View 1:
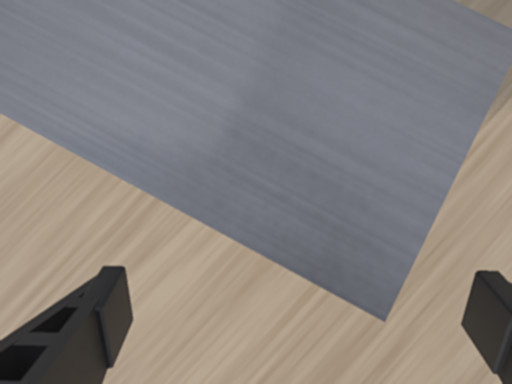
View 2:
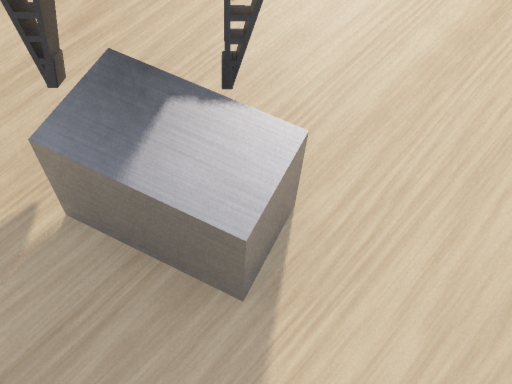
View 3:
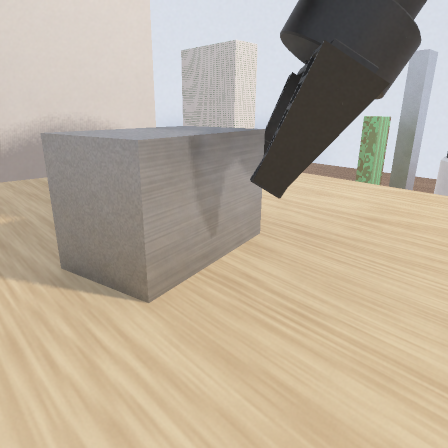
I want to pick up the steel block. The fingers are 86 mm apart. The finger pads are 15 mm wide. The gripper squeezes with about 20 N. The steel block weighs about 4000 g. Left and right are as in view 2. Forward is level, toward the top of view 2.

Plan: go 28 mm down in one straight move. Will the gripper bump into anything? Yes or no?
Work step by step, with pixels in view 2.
Path of the gripper's tip: [142, 83] to [148, 115]
Height above the table: 45 mm to 18 mm
Nothing is in the way.
Answer: No
